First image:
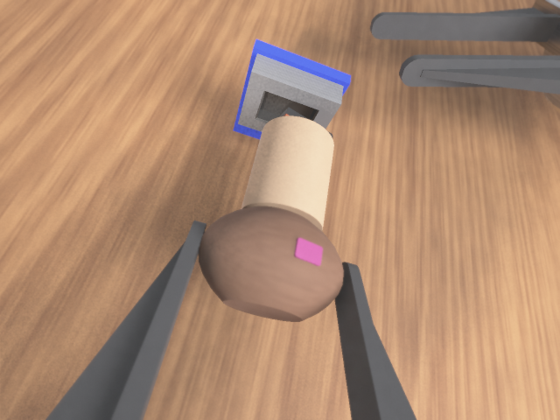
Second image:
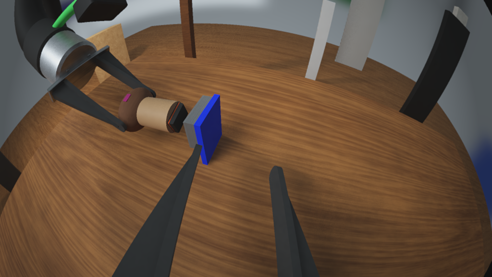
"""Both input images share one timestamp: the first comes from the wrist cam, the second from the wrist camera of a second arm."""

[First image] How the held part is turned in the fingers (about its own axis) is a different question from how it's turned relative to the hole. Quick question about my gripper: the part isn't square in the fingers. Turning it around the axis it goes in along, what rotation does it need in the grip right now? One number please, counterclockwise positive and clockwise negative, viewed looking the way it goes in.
15.6°
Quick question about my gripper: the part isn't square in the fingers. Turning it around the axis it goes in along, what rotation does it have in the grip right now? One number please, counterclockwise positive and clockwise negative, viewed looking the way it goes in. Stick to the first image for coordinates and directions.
-15.6°
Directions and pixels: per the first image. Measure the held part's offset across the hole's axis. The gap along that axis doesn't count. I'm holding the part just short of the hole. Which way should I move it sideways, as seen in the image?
Left.
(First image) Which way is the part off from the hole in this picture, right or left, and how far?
Right, 7.0 mm
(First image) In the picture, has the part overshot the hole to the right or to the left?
It has overshot to the right.
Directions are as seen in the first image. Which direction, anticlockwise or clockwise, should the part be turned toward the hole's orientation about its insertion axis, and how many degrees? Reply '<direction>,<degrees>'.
anticlockwise,15.6
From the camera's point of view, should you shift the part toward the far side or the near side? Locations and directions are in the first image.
The far side
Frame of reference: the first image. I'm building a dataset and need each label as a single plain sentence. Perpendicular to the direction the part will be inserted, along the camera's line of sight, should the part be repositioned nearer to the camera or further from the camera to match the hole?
It should be repositioned further from the camera.
